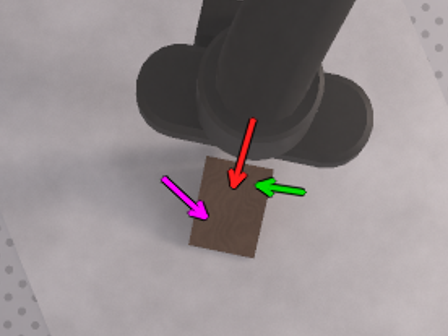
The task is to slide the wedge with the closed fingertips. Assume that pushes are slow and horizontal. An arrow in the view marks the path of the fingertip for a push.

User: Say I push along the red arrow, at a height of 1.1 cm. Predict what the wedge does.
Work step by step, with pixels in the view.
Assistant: The push goes from (253, 120) to (233, 185).
In the view, it goes mostly down.
The center of mass is at (232, 197).
The push's line passes through the center of mass.
Pushing down, through the center of mass, slides it with almost no turn.
Answer: It slides along with almost no turn.
